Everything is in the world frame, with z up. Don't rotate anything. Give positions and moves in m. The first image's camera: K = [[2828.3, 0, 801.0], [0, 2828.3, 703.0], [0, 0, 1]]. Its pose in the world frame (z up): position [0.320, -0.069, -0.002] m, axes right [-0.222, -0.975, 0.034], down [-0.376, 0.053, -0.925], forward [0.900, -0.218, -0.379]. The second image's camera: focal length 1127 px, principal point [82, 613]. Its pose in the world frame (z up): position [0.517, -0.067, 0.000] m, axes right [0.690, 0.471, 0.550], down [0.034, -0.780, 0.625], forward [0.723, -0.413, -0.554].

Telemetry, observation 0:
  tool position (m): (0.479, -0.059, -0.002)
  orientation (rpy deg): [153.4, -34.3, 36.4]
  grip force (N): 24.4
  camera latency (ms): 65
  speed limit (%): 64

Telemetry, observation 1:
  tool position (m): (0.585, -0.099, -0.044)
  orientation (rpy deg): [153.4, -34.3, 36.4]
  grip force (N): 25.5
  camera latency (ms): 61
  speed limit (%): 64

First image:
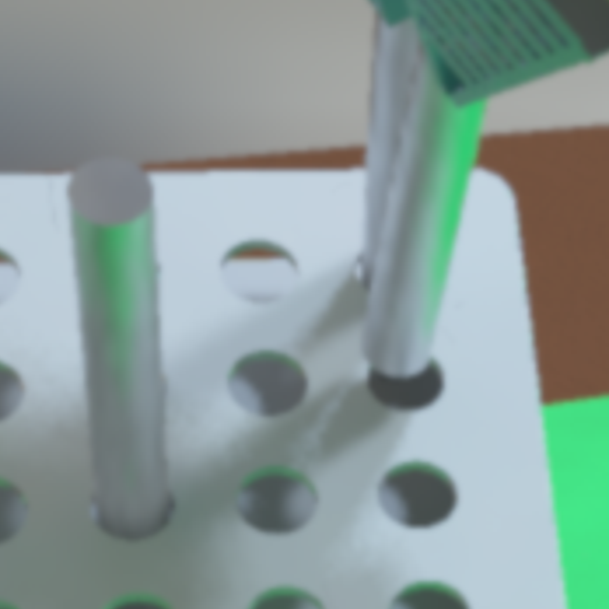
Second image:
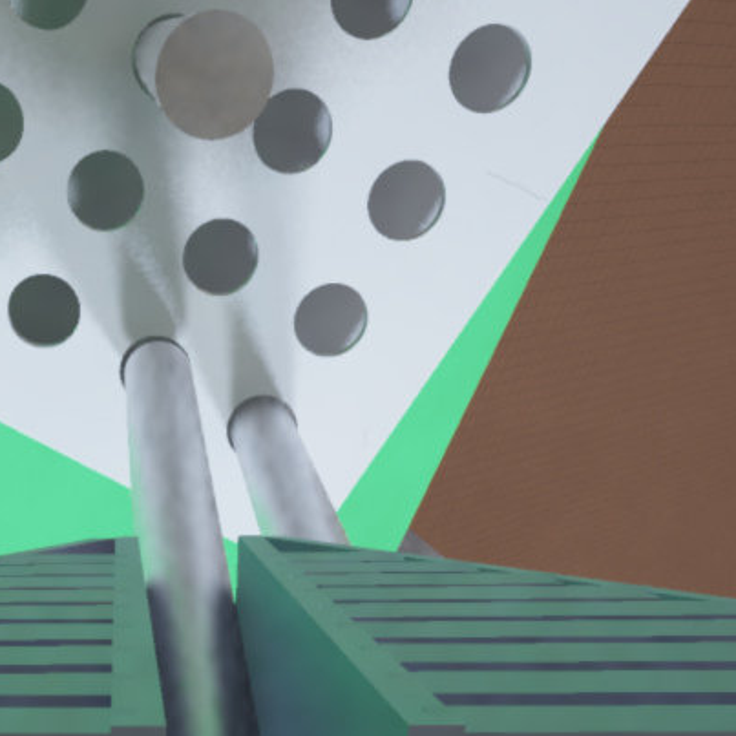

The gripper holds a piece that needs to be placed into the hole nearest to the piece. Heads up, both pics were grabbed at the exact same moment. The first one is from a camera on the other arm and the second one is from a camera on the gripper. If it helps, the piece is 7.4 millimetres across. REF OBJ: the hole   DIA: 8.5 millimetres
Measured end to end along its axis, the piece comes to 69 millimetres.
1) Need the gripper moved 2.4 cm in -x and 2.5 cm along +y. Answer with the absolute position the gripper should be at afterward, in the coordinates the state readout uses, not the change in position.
(0.561, -0.074, -0.044)

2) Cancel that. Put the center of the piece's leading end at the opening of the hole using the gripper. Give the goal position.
(0.590, -0.100, -0.049)

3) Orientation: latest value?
[153.4, -34.3, 36.4]

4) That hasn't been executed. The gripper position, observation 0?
(0.479, -0.059, -0.002)
